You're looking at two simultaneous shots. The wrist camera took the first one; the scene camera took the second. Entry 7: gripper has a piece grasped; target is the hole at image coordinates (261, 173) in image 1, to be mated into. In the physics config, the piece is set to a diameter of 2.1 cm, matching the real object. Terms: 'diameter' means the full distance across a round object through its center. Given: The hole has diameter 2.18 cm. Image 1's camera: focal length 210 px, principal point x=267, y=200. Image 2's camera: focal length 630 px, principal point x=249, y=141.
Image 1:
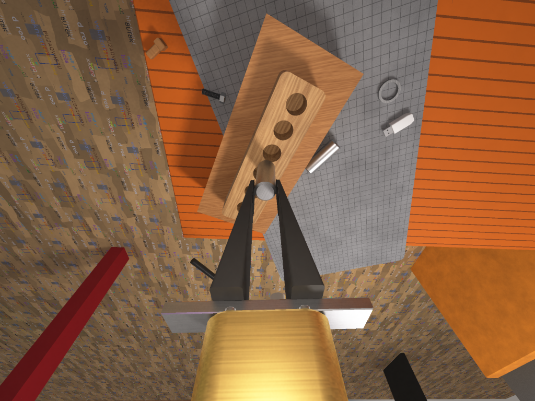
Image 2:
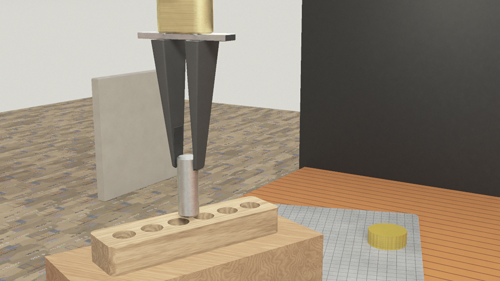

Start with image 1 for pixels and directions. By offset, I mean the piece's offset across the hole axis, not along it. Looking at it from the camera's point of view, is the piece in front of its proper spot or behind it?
front

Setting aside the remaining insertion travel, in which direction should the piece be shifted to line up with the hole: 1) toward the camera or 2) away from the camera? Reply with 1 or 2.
2

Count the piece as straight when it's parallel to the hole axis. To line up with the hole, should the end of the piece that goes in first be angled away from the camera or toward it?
toward

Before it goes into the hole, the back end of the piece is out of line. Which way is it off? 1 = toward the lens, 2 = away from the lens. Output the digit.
1
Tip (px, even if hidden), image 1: x=266, y=167
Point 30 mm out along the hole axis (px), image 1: x=261, y=185
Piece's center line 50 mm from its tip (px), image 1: x=265, y=187
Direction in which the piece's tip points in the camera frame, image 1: [0.01, -0.52, 0.85]
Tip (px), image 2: x=188, y=215
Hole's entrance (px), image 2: x=178, y=221
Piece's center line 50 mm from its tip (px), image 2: x=187, y=166
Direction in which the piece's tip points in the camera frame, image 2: [0.01, 0.99, 0.16]
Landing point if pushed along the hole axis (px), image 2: x=188, y=219
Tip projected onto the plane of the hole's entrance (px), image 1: x=266, y=166

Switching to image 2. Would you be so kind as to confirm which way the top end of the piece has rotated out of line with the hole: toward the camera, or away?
Away

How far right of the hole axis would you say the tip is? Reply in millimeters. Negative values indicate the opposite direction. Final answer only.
10.3

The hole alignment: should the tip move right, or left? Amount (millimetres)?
Left, 10.3 mm
